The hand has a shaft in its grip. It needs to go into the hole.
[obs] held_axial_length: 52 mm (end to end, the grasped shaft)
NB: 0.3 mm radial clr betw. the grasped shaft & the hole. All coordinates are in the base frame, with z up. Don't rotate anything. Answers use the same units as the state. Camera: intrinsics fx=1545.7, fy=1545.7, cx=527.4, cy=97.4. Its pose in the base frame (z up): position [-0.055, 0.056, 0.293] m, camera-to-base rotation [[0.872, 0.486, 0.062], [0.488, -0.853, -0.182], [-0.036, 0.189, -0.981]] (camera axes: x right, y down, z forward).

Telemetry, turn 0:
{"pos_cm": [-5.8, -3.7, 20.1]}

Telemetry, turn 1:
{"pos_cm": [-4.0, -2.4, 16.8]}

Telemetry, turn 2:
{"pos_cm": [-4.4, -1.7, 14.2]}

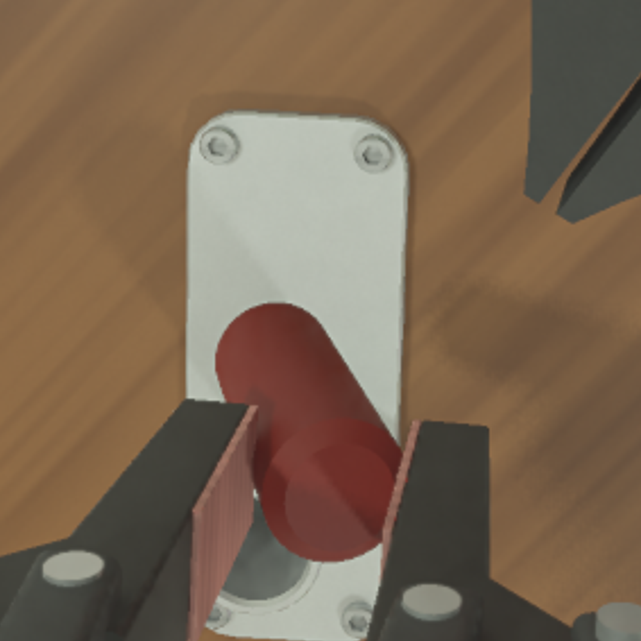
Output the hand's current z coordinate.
14.2 cm
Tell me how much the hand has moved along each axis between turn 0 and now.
[1.4, 2.0, -5.9]
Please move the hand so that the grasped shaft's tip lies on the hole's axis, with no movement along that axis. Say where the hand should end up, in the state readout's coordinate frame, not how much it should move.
[-3.3, -4.8, 14.2]
